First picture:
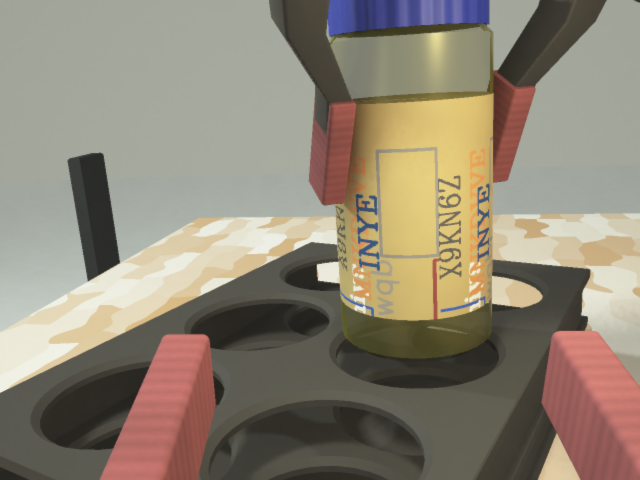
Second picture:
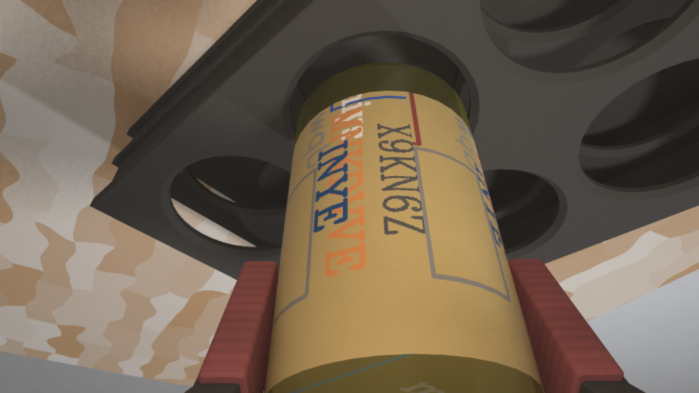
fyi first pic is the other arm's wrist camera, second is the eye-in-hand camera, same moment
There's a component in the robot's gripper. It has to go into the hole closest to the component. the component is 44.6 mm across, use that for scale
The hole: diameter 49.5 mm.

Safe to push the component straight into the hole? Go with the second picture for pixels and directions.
Yes. It's lined up and straight, so slide it straight in.

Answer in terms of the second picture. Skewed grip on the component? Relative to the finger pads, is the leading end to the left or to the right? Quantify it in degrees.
0 degrees
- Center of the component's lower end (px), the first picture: (416, 331)
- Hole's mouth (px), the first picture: (415, 346)
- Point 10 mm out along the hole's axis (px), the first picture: (414, 316)
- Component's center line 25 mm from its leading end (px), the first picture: (413, 253)
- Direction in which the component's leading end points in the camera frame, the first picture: [0.07, 0.96, 0.26]
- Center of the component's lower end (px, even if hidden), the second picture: (380, 132)
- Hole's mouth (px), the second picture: (380, 122)
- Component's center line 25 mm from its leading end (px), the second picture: (385, 203)
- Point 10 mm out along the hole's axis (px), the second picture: (381, 146)
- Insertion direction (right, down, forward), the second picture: [0.00, -0.74, 0.67]
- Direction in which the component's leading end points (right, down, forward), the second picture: [0.00, -0.74, 0.67]
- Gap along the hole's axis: 5 mm
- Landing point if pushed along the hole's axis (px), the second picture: (380, 120)
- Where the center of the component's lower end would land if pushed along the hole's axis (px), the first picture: (416, 346)
